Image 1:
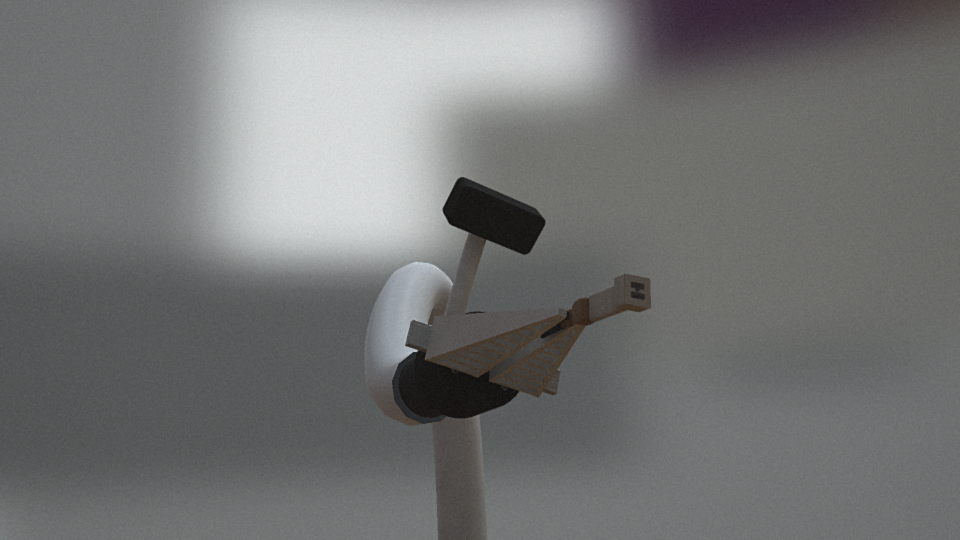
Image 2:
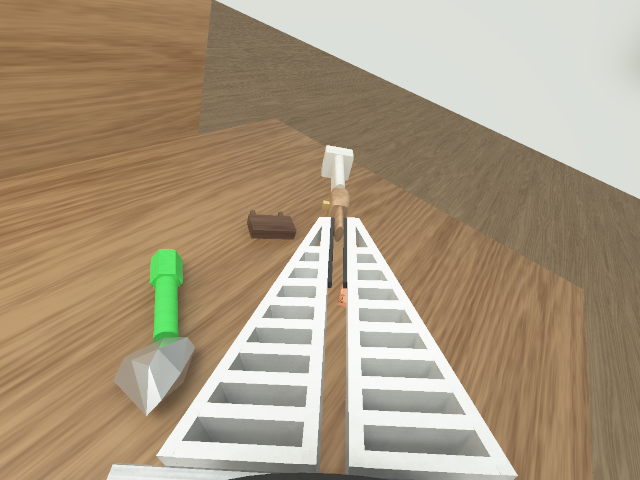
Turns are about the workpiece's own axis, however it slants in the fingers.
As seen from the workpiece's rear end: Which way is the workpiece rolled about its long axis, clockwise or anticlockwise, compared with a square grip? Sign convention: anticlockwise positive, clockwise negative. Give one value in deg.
-11

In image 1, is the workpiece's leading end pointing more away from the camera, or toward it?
Toward

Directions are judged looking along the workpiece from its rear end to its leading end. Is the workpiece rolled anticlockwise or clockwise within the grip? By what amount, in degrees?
Clockwise, 11°
